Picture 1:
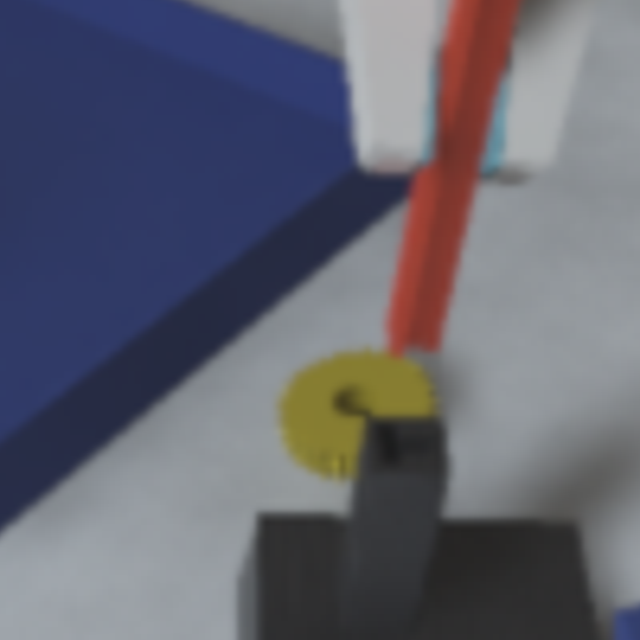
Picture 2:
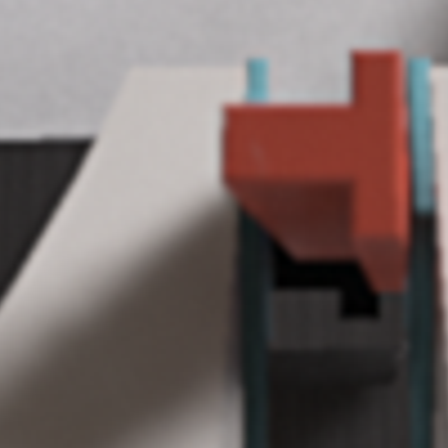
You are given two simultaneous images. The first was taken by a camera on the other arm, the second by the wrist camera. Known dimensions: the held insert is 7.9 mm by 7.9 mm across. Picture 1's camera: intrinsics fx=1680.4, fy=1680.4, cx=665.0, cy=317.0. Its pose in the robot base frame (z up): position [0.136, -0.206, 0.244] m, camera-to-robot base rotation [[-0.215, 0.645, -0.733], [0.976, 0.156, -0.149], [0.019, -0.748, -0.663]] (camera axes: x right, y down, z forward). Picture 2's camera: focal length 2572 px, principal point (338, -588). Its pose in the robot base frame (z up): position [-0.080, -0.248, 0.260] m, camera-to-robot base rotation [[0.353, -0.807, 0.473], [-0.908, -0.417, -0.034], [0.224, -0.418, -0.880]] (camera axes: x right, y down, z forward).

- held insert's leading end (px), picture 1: (412, 343)
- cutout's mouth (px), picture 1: (407, 444)
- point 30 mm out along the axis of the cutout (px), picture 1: (437, 301)
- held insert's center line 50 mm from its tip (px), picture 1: (475, 51)
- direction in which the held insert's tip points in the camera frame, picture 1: [-0.25, 0.80, 0.54]
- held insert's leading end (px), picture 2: (353, 233)
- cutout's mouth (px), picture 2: (322, 261)
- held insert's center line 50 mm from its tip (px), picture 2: (332, 187)
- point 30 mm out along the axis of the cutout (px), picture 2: (320, 207)
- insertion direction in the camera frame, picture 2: [0.00, 0.42, 0.91]
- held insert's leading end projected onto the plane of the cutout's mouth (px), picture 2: (351, 269)
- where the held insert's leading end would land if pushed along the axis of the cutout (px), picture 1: (393, 441)
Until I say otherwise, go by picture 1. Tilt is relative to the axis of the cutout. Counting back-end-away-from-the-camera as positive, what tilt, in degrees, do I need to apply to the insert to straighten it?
-4.8 degrees
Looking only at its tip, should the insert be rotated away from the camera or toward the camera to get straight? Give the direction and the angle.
Away from the camera, 4.8°
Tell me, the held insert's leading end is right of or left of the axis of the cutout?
left
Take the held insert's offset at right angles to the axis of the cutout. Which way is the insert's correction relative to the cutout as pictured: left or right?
Right
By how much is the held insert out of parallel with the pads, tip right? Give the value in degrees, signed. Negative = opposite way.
-1.6
